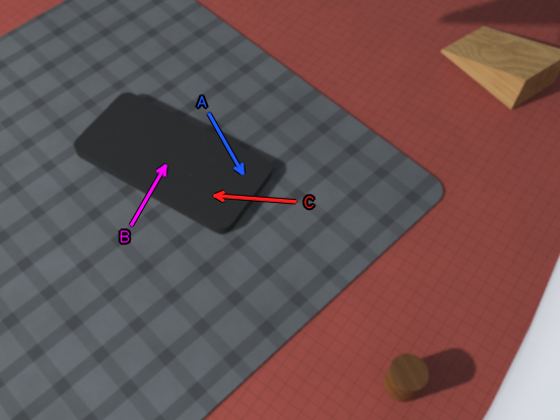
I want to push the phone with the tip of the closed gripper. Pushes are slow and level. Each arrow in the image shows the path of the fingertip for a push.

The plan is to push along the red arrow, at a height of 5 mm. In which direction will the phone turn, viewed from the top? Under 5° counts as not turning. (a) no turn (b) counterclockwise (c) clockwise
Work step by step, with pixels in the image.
The push goes from [295, 201] to [215, 195].
In the image, it goes mostly left.
The center of mass is at [171, 158].
The push's line passes below the center of mass.
Pushing left, below the center of mass, turns it clockwise.
Answer: c
